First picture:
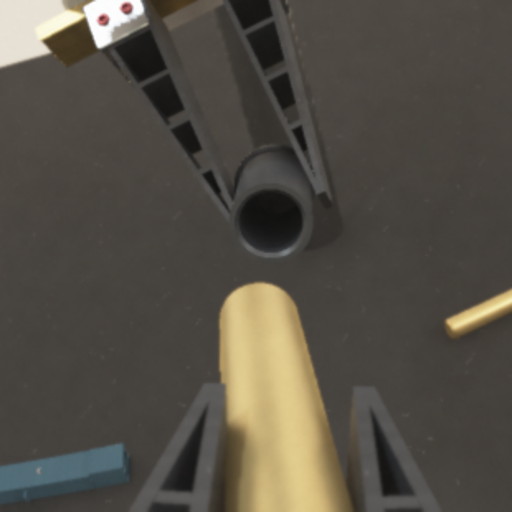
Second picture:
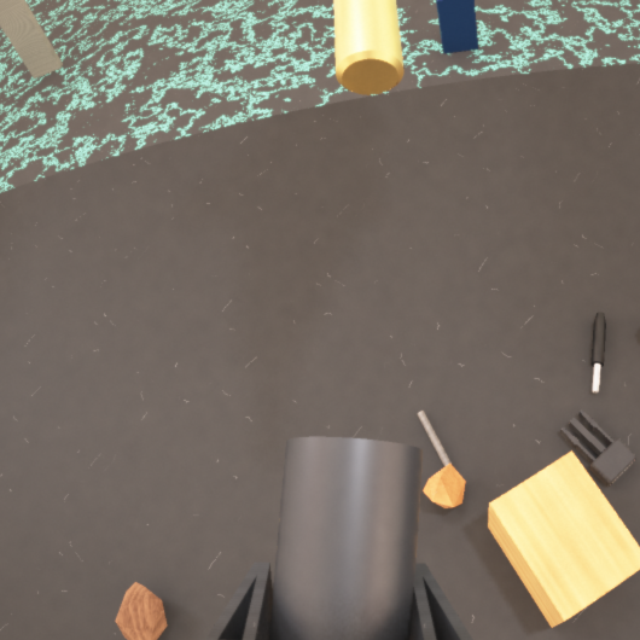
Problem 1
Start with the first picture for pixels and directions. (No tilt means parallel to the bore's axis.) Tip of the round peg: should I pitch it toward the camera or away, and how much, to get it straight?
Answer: Toward, 3°
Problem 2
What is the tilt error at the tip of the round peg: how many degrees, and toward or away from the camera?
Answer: 3° away from the camera
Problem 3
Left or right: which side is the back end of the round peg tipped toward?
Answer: Right
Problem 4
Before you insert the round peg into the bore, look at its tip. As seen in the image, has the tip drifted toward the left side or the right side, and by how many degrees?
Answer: The left side, 5 degrees
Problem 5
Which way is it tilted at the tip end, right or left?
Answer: left
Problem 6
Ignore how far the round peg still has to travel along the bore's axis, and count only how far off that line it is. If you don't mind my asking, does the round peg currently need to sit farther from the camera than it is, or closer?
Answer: farther
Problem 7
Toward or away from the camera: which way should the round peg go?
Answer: Away from the camera
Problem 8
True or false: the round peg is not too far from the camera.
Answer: True
